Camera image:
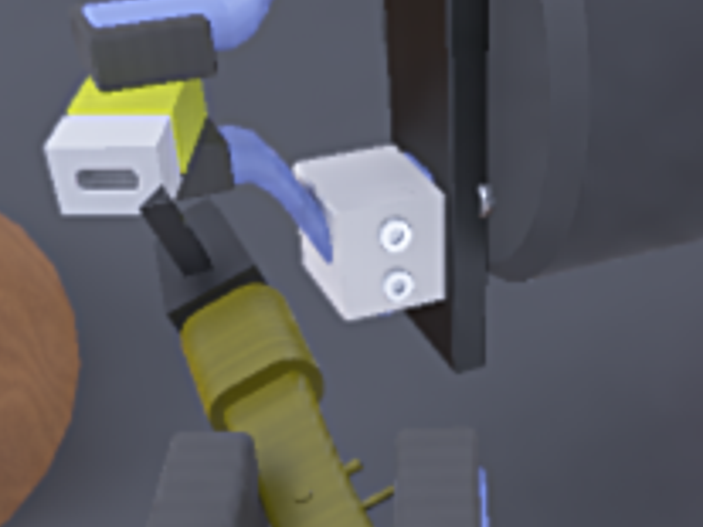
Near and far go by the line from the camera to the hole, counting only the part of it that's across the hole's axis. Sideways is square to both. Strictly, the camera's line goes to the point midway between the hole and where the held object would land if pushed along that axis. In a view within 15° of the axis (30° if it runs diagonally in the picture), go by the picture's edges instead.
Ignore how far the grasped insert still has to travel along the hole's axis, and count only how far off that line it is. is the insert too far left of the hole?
no
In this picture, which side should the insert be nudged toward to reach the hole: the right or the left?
It should be nudged toward the left.
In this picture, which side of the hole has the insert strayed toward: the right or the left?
It has strayed toward the right.
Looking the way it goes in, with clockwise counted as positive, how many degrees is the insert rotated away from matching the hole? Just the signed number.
-21
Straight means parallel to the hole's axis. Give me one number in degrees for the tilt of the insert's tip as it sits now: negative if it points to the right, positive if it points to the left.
+19°
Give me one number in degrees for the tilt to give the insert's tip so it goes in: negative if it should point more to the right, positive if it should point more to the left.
-19°
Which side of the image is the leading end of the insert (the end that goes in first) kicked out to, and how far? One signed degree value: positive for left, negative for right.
19°
